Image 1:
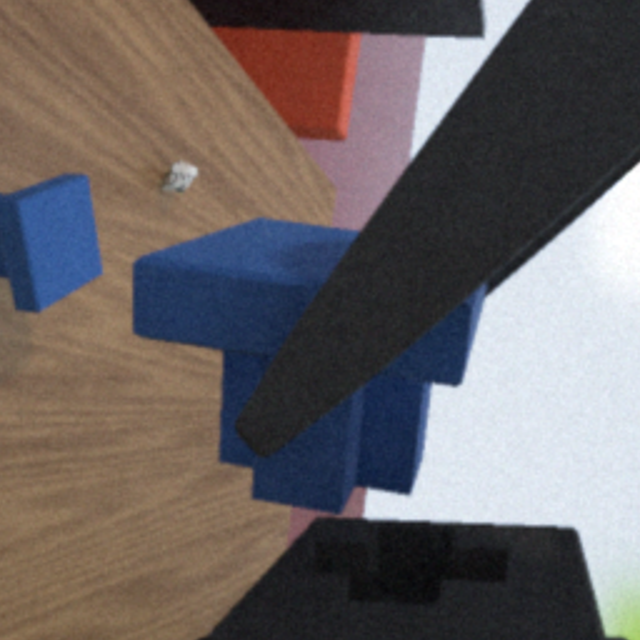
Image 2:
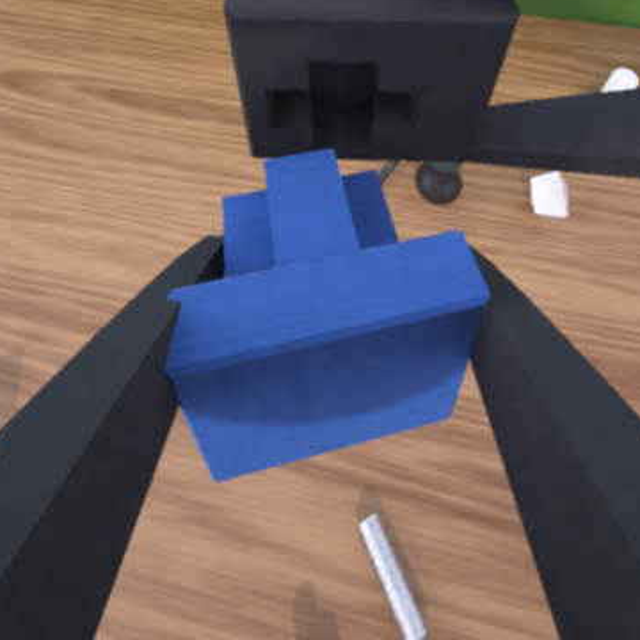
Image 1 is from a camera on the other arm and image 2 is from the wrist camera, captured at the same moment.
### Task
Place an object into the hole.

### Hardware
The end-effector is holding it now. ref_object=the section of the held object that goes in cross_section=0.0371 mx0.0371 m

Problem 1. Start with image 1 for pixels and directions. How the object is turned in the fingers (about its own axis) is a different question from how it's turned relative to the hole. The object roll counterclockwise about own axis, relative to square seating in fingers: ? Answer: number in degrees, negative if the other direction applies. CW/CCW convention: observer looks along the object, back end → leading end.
1
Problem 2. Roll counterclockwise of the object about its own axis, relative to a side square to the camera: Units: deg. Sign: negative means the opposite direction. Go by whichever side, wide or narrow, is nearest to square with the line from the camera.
-13
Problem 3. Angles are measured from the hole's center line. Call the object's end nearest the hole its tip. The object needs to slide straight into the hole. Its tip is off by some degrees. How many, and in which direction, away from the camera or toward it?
14 degrees, away from the camera.
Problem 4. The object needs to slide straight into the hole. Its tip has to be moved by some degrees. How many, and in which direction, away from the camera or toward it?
14 degrees, toward the camera.
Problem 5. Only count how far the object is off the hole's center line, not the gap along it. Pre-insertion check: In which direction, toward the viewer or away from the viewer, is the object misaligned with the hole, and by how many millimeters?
Away from the viewer, 13 mm
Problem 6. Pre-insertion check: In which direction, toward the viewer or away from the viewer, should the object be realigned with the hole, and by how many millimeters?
Toward the viewer, 13 mm
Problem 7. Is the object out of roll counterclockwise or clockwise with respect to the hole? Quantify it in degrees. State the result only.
0°
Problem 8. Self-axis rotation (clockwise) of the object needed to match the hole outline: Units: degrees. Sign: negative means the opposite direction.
0
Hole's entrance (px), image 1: (402, 559)
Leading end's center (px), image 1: (324, 460)
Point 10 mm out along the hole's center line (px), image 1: (402, 505)
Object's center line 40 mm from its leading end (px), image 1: (341, 261)
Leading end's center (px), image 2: (302, 203)
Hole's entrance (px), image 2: (342, 111)
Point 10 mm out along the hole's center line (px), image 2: (341, 147)
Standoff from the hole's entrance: 16 mm
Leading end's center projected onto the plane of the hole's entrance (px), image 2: (306, 148)
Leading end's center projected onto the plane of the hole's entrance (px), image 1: (325, 538)
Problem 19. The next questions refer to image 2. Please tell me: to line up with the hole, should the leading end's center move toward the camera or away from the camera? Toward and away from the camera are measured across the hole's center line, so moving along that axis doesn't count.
Toward
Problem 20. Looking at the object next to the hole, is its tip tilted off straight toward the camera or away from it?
Its tip is tilted off away from the camera.
